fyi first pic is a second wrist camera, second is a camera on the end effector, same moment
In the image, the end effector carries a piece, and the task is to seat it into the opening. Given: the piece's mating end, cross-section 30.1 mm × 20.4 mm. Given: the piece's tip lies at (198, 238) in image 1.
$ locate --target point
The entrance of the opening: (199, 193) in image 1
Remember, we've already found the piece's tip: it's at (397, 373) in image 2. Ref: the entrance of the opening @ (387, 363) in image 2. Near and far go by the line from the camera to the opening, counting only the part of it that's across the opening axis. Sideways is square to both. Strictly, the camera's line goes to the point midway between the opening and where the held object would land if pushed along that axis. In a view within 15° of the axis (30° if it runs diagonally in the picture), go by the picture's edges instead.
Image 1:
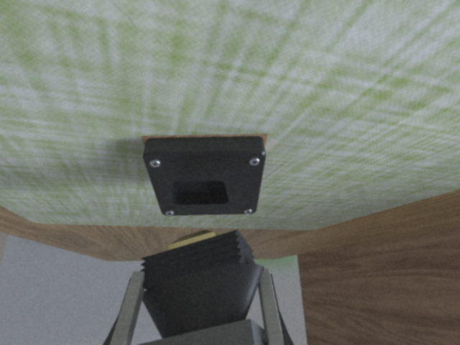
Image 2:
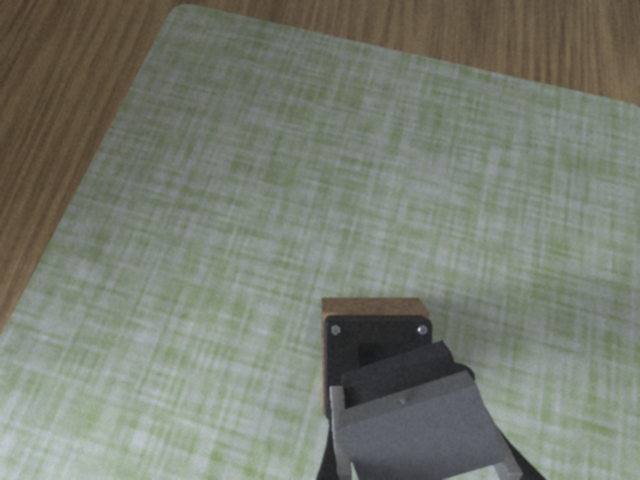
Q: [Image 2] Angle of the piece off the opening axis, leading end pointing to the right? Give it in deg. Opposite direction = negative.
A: 5.9

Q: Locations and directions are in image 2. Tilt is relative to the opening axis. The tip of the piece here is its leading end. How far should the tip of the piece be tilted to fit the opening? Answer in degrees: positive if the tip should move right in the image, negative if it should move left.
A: -5.9°

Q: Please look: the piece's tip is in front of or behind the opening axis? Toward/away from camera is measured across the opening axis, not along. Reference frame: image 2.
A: in front

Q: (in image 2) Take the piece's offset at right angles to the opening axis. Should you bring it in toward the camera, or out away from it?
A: Out away from it

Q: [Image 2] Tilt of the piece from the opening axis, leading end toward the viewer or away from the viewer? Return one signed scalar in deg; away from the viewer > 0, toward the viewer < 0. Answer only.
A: -0.5

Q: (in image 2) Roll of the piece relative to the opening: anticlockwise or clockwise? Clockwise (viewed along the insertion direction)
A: anticlockwise

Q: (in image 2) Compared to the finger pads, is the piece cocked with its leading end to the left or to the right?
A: right
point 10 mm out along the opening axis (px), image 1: (198, 209)
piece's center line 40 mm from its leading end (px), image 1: (202, 329)
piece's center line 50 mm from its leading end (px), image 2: (418, 437)
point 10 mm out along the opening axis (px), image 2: (390, 370)
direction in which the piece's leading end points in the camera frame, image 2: [0.08, -0.08, 0.99]
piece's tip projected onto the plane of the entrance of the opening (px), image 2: (387, 356)
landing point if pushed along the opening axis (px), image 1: (199, 197)

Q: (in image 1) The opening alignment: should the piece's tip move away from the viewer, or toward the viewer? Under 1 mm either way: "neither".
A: toward

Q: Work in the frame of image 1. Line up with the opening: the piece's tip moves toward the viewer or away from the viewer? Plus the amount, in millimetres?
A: toward, 3.7 mm

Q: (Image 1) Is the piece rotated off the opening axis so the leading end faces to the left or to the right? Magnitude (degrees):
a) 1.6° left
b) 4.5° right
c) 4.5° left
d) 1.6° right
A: c
